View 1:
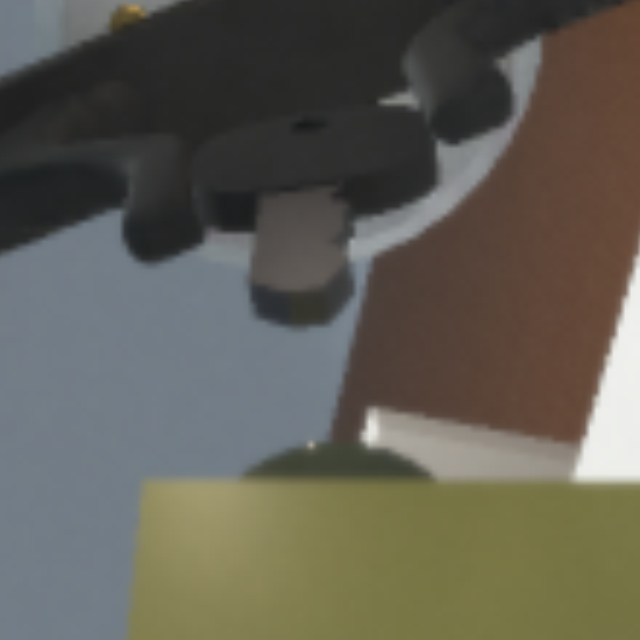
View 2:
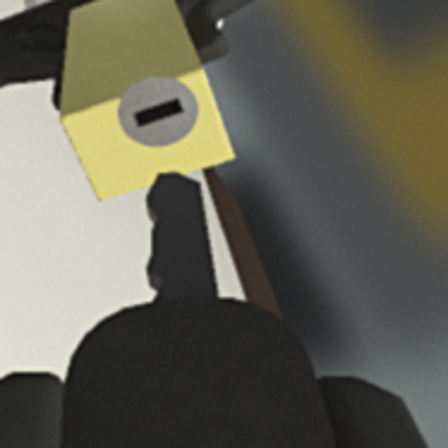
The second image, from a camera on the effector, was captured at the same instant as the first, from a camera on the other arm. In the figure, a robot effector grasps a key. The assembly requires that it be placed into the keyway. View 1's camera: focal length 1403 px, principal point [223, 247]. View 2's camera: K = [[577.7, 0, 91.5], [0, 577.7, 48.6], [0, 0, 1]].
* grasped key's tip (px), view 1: [308, 308]
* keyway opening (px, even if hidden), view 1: [334, 562]
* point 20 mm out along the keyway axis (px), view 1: [311, 386]
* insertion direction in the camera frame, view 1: [0.00, 0.36, -0.93]
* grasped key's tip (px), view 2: [168, 180]
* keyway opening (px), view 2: [158, 112]
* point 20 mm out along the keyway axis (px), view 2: [172, 181]
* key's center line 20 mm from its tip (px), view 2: [179, 302]
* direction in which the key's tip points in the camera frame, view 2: [0.07, -0.42, 0.91]
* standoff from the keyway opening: 24.4 mm
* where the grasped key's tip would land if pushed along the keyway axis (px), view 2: [151, 95]
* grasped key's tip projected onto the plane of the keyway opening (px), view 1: [335, 501]

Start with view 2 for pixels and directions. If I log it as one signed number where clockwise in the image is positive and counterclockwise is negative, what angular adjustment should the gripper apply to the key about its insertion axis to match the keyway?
-10.5°

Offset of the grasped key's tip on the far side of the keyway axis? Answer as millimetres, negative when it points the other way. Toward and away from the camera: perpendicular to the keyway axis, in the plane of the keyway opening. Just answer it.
-3.6

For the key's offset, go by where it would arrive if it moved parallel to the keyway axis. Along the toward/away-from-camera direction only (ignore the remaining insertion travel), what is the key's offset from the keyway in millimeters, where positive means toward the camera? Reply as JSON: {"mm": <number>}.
{"mm": 3.6}

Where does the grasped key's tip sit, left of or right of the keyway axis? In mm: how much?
left, 0.5 mm

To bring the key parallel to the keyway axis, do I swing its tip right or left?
left

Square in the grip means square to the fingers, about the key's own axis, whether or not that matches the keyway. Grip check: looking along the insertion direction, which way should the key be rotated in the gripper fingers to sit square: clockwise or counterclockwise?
Clockwise

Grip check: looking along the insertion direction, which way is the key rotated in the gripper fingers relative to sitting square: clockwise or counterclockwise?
Counterclockwise
